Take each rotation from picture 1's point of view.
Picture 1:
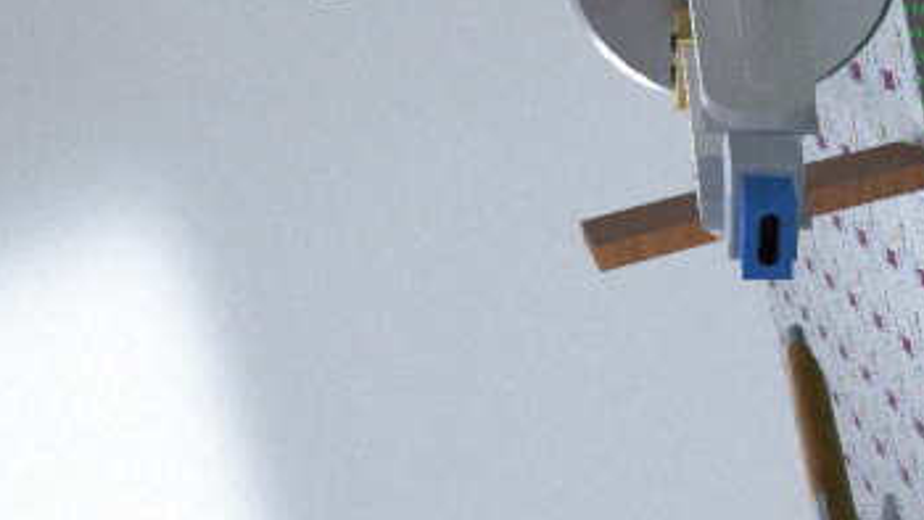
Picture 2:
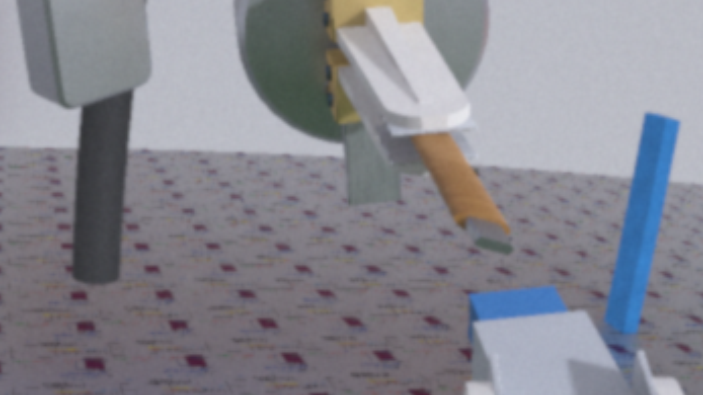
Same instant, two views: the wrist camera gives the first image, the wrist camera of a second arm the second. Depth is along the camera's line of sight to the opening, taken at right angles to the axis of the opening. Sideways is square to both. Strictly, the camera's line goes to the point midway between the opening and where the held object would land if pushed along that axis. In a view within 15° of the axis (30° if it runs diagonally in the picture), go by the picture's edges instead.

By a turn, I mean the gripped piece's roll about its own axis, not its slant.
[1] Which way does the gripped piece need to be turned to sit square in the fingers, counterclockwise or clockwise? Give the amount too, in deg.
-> clockwise, 22.2 deg
